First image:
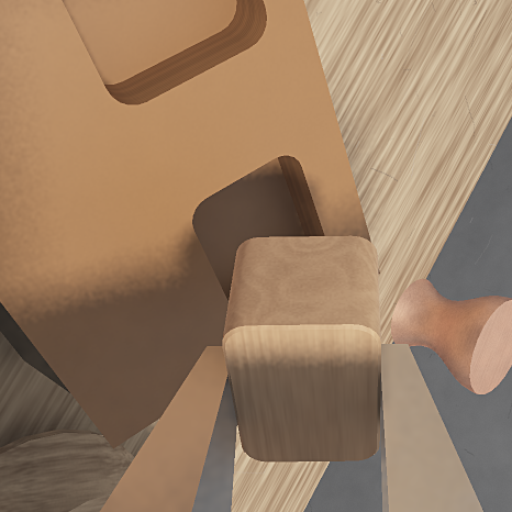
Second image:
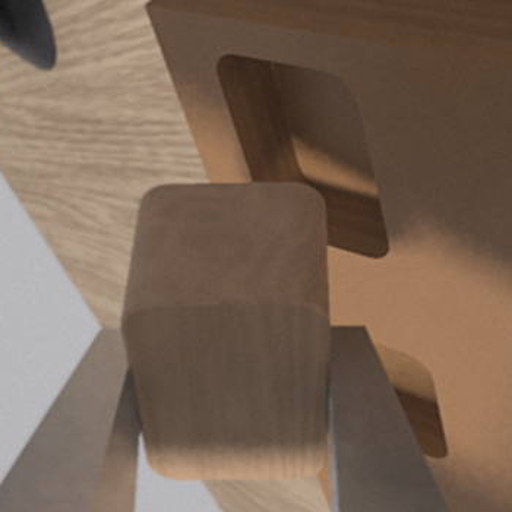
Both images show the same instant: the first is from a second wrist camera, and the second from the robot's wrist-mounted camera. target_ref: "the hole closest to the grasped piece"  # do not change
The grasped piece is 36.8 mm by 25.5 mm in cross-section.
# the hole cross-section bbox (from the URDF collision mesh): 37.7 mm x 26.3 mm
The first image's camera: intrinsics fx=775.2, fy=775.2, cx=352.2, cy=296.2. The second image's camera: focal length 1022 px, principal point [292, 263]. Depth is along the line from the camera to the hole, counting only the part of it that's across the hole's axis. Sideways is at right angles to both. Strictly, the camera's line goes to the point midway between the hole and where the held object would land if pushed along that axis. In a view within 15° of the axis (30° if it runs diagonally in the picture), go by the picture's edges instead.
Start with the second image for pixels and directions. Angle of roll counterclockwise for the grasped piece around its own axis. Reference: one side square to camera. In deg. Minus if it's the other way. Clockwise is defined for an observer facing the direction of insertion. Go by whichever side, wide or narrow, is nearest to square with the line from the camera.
5
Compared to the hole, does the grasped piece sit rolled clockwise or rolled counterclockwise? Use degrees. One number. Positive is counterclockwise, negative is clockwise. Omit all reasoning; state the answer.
-12
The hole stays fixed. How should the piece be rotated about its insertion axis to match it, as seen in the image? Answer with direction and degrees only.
counterclockwise 12 degrees
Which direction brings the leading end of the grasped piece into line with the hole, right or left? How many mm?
4.1 mm left
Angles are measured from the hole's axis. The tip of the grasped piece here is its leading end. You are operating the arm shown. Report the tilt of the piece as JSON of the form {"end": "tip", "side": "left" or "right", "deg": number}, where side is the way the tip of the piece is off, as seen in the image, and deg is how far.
{"end": "tip", "side": "left", "deg": 25}
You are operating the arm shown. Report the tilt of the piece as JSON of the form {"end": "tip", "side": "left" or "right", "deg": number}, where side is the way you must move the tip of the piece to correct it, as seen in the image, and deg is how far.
{"end": "tip", "side": "right", "deg": 25}
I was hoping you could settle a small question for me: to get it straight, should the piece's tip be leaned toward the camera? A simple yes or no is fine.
Yes
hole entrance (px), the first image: [269, 247]
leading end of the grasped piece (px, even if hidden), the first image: [311, 308]
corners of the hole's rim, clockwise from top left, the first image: [184, 210], [295, 146], [338, 277], [245, 338]
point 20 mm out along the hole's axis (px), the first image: [317, 291]
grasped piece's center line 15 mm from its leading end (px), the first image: [308, 367]
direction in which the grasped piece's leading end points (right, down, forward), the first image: [0.00, -0.69, 0.72]
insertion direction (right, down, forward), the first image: [-0.55, -0.48, 0.68]
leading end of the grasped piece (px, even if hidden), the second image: [237, 278]
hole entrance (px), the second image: [304, 161]
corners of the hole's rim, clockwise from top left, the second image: [208, 49], [351, 75], [394, 265], [267, 227]
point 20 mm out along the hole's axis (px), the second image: [232, 242]
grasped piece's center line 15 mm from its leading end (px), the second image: [233, 355]
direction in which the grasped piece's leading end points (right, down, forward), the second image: [0.00, -0.69, 0.72]
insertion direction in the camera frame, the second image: [0.55, -0.66, 0.51]
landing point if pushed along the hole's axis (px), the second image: [327, 173]
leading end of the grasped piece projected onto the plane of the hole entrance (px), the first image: [251, 251]
